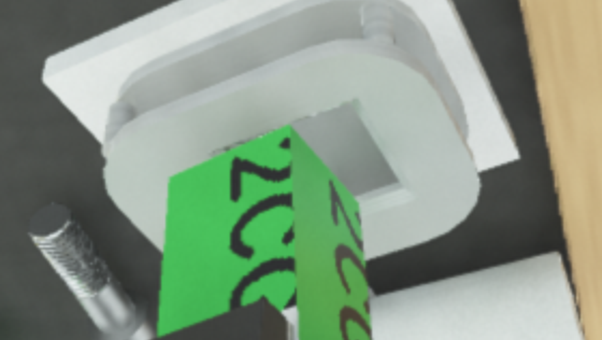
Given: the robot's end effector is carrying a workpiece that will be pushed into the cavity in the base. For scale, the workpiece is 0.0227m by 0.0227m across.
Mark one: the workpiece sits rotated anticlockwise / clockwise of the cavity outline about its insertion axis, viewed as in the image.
anticlockwise
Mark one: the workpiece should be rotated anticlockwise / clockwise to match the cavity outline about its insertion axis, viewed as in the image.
clockwise
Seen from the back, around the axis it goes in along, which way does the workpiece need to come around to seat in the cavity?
Clockwise
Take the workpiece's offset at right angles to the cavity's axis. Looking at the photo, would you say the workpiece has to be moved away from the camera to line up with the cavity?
Yes
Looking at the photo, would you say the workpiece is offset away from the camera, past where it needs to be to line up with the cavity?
No
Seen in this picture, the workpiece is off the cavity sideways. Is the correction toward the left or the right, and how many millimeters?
Toward the right, 8.6 mm
